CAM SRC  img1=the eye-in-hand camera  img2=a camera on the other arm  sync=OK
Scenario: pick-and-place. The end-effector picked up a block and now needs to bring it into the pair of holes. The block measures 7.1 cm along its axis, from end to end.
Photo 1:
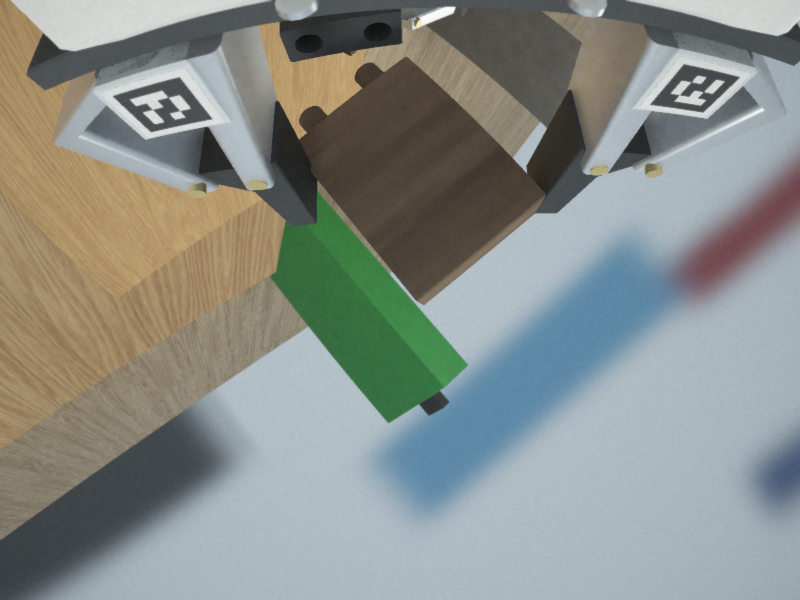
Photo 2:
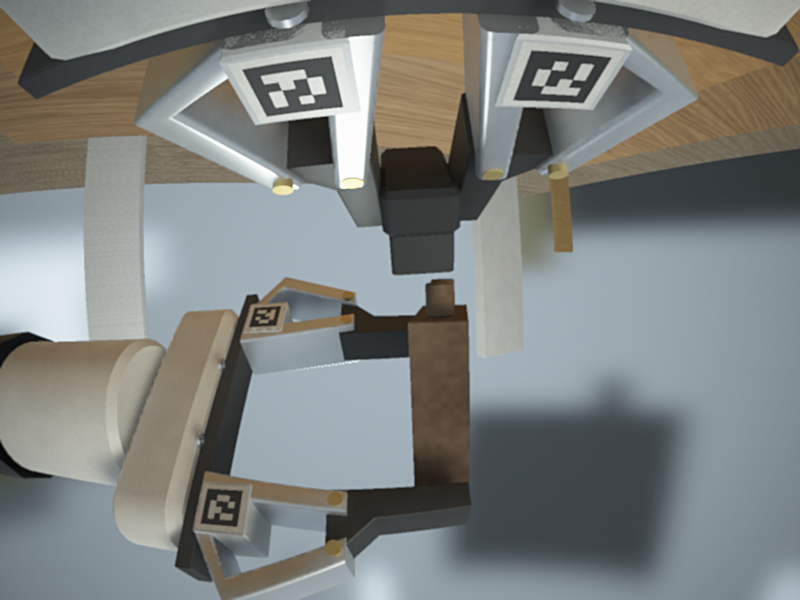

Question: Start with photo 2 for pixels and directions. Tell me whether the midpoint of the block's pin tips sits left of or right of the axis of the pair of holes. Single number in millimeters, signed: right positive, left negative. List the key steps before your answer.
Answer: Leading end at (440, 280), pair of holes at (418, 240)
Gap along the axis ≈ 18.2 mm
Pushed straight in, it lands at (440, 231)
Its miss has a component of 22.2 px right
Scale that way ≈ 3.23 px/mm
Offset = 22.2 / 3.23 = 6.9 mm
Answer: 6.9
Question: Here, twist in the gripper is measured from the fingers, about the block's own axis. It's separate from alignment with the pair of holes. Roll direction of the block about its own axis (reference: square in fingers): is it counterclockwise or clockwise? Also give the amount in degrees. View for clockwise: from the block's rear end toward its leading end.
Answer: counterclockwise, 9 degrees
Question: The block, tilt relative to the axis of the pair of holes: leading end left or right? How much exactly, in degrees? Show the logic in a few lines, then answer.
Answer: Leading end at (440, 280)
50 mm back along its center line: (444, 421)
If it were straight, that would be at (440, 384)
The difference has a component of 2.1 px right
At about 2.61 px/mm, that's 2.1 / 2.61 = 0.8 mm
Its rear end leans asin(0.8 / 50) = 1° that way, so its leading end points left
Answer: left, 1 degree
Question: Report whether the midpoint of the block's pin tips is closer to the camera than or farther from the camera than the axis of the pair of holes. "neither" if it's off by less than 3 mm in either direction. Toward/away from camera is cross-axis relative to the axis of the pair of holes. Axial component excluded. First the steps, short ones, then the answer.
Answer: Photo 2: leading end at (440, 280), pair of holes at (418, 240)
Photo 1: leading end at (336, 92), pair of holes at (343, 37)
Let g be the gap along the axis, d the offset away from photo 2's camera, and s the offset to the right in photo 2
s ≈ 6.9 mm
In photo 2 it looks 13.8 mm out along the axis: 0.89 g - 0.46 d + 0.01 s = 13.8
In photo 1 it looks -4.3 mm across the axis (right is positive): -0.99 d + 0.14 s = -4.3
Solving: g = 18.2 mm, d = 5.3 mm
Answer: farther
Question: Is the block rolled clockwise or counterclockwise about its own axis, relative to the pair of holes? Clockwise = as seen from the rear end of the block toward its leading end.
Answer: counterclockwise
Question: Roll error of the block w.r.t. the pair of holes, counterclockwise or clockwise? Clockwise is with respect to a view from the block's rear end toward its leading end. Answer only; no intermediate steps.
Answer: counterclockwise
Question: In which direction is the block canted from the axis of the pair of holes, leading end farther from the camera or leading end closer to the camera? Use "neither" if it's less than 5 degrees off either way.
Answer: farther
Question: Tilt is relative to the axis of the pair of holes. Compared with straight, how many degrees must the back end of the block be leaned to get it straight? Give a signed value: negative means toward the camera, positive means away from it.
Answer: +30°
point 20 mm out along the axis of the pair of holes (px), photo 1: (348, 81)
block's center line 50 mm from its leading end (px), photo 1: (434, 197)
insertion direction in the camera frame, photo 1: [-0.15, -0.98, 0.14]
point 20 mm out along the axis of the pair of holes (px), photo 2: (420, 294)
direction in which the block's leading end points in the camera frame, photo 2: [-0.04, -1.00, -0.09]
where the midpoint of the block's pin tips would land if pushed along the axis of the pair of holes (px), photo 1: (332, 53)
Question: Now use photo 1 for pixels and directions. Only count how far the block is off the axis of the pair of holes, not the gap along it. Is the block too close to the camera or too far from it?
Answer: Too far
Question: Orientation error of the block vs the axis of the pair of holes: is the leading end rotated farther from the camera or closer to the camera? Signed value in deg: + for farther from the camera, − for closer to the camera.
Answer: 4
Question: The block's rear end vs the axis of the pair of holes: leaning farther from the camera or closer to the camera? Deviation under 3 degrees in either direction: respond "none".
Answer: closer
